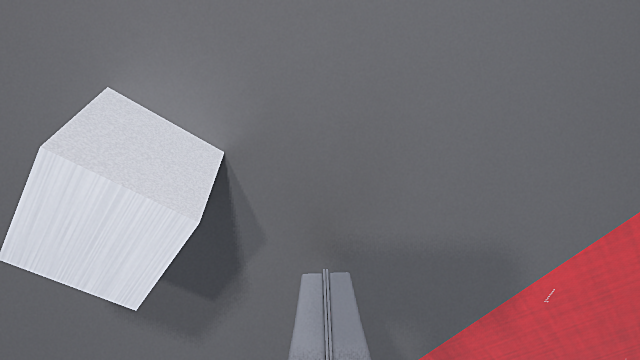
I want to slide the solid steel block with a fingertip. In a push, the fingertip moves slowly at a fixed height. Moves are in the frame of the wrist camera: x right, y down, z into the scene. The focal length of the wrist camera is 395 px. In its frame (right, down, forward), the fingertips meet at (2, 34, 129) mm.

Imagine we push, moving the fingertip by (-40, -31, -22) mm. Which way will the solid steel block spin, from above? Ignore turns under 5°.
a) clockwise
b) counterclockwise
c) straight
b

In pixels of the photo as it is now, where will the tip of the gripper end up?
(179, 193)

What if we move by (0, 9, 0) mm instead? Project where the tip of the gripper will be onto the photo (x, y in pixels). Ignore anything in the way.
(326, 313)
